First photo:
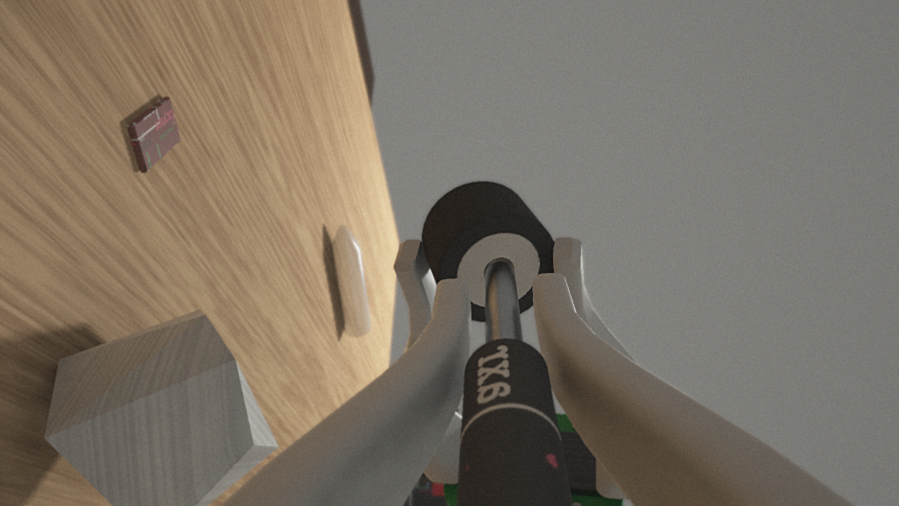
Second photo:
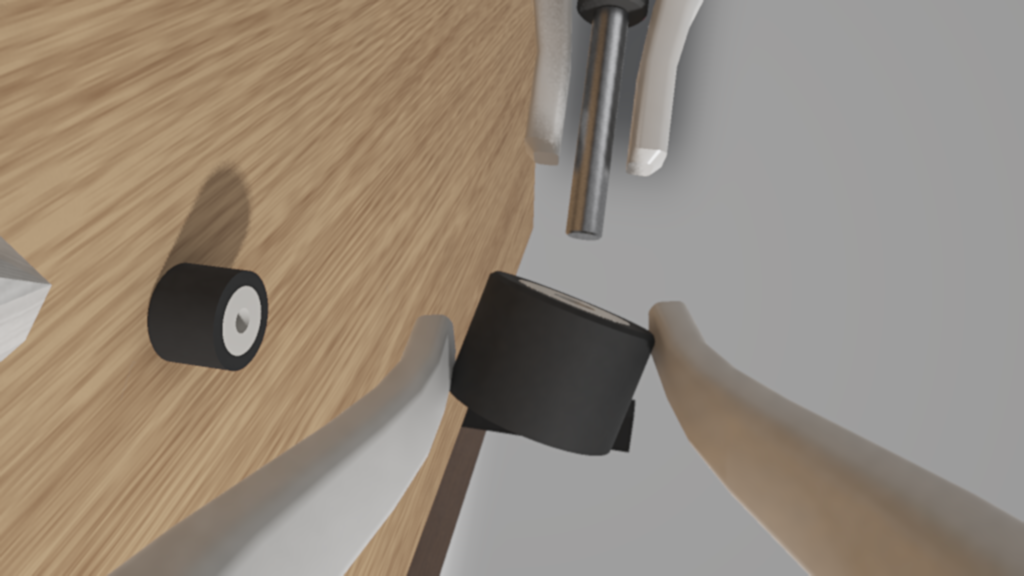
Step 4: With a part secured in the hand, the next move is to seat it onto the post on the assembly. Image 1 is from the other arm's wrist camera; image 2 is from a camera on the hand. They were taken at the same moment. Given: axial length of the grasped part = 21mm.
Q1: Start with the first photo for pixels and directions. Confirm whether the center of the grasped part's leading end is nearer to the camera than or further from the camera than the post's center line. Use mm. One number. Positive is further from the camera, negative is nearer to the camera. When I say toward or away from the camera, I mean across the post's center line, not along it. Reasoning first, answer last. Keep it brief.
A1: The first photo: leading end at (499, 271), post at (500, 274)
The second photo: leading end at (574, 301), post at (583, 236)
Let g be the gap along the axis, d the offset away from the first photo's camera, and s the offset to the right in the first photo
s ≈ -0.2 mm
In the first photo it looks 0.7 mm out along the axis: 0.37 g - 0.93 d = 0.7
In the second photo it looks 11.0 mm out along the axis: 0.98 g - 0.2 d = 11.0
Solving: g = 12.0 mm, d = 4.0 mm
Answer: 4.0
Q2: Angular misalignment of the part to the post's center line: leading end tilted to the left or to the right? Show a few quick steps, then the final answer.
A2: Leading end at (499, 271)
20 mm back along its center line: (477, 234)
If it were straight, that would be at (497, 244)
The difference has a component of 19.1 px to the left
At about 3.76 px/mm, that's 19.1 / 3.76 = 5.1 mm
Its back end leans asin(5.1 / 20) = 15° that way, so its leading end points to the right
Answer: right
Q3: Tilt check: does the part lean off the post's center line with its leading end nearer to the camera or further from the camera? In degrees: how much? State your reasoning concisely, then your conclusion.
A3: Leading end at (499, 271)
20 mm back along its center line: (477, 234)
If it were straight, that would be at (497, 244)
The difference has a component of 11.8 px nearer to the camera
At about 3.57 px/mm, that's 11.8 / 3.57 = 3.3 mm
Its back end leans asin(3.3 / 20) = 9° that way, so its leading end points further from the camera
Answer: 9° further
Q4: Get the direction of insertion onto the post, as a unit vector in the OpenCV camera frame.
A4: [-0.05, 0.34, -0.94]
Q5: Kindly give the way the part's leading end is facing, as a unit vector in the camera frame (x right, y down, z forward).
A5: [0.22, 0.46, -0.86]
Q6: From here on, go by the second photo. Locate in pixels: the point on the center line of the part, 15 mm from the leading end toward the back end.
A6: (541, 383)
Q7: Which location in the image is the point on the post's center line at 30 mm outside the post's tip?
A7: (561, 407)
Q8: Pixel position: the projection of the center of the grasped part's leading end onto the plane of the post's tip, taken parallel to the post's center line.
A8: (582, 232)
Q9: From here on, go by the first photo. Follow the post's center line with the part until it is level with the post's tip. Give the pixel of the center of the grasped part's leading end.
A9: (500, 291)
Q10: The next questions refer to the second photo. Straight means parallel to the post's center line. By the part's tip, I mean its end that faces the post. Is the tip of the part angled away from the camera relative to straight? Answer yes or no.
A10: no
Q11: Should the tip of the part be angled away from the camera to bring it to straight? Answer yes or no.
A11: yes
